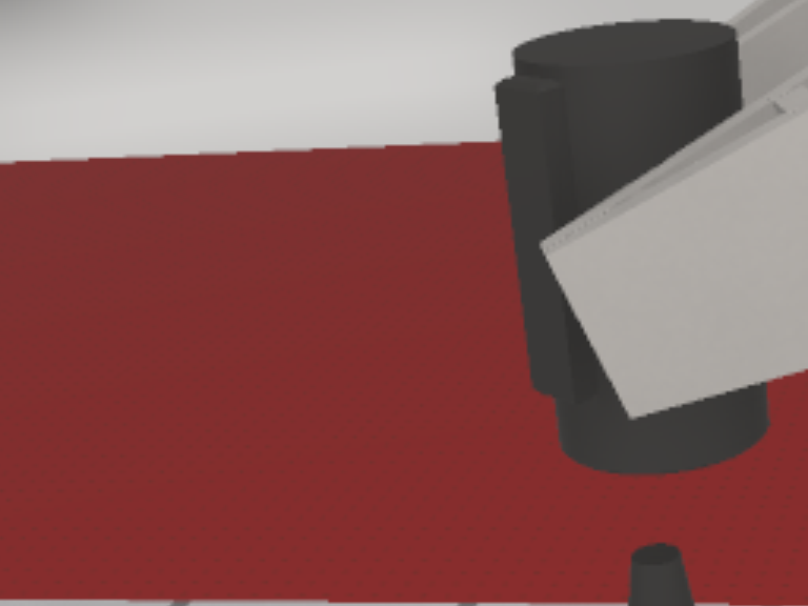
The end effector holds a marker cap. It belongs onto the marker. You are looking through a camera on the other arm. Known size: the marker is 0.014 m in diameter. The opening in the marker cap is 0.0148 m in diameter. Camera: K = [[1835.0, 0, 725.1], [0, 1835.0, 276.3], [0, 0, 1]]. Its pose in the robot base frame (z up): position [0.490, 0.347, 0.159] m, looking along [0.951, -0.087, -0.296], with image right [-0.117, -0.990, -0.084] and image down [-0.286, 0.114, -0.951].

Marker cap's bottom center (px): (664, 432)
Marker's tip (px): (655, 554)
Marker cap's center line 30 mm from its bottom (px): (629, 84)
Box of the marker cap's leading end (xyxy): [560, 393, 769, 476]
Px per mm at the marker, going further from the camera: 5.2
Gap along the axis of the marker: 9.9 mm
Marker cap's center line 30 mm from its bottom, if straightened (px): (629, 83)
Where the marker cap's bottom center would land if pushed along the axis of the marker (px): (675, 539)

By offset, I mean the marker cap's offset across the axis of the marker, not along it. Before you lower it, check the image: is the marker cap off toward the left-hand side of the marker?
No

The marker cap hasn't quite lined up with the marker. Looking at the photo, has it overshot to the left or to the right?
It has overshot to the right.

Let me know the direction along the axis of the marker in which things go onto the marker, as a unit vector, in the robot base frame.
[0.00, 0.00, -1.00]

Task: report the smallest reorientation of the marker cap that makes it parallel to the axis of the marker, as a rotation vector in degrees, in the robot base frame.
[0, 1, 0]

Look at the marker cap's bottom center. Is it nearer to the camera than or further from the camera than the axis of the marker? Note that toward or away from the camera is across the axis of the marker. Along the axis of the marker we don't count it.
Further

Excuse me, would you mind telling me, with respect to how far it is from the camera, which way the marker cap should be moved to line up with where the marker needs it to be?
Nearer the camera
